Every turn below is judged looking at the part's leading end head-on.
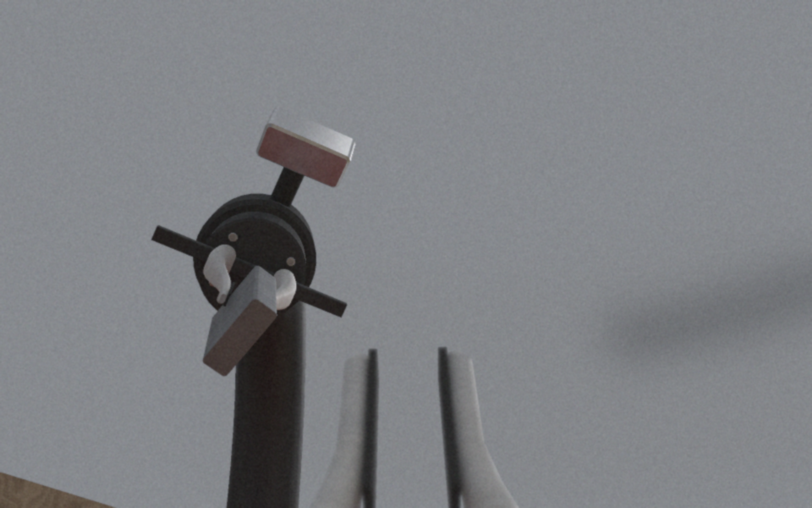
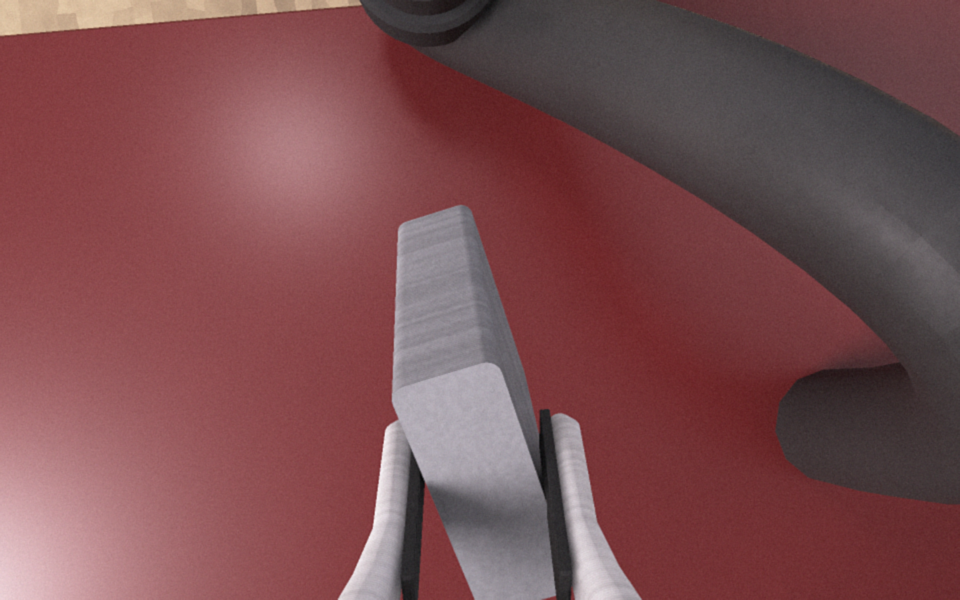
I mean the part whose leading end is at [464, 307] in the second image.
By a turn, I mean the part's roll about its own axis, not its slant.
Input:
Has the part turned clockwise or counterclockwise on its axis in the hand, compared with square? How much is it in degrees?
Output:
16 degrees clockwise
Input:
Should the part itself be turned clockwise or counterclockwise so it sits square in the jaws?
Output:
Counterclockwise
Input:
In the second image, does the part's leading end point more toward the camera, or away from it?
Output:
Away
